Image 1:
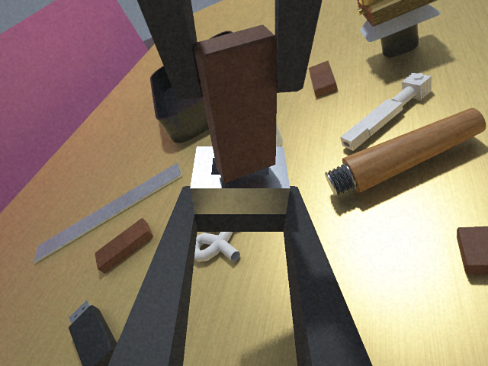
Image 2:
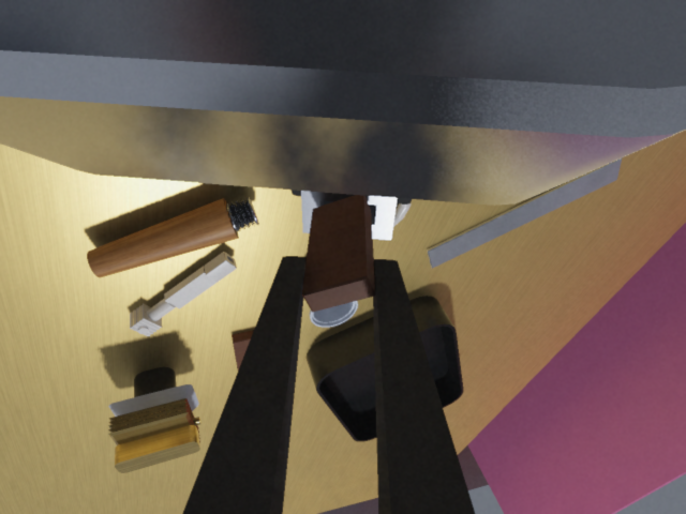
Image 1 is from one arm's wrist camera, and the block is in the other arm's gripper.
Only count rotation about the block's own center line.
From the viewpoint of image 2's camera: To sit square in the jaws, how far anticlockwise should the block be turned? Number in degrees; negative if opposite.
-22

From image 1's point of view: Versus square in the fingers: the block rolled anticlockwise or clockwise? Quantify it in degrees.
22° anticlockwise

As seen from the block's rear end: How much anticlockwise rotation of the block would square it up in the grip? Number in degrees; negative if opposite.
-22
